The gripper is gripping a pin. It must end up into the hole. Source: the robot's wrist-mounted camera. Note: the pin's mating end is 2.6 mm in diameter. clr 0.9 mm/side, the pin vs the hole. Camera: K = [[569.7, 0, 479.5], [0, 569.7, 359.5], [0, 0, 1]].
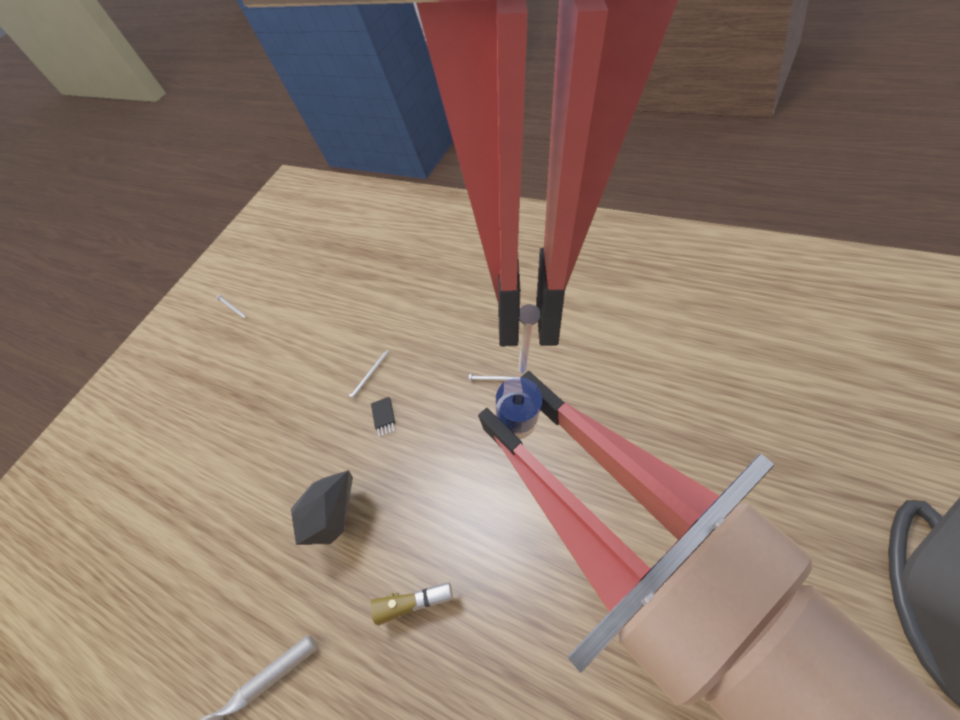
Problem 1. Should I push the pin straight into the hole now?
Yes. It's lined up and straight, so guide it straight in.
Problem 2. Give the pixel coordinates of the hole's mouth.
[518, 399]
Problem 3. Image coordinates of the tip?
[521, 373]
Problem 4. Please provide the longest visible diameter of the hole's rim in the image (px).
12
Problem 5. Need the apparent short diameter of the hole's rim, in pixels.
11
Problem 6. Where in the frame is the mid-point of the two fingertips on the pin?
[527, 324]
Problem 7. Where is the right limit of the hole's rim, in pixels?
[524, 399]
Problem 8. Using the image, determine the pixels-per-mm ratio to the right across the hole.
2.7
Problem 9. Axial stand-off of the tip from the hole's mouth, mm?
27.7 mm
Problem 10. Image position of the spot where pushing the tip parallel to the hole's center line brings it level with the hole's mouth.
[518, 399]
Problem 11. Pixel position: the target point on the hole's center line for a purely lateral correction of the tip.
[521, 373]
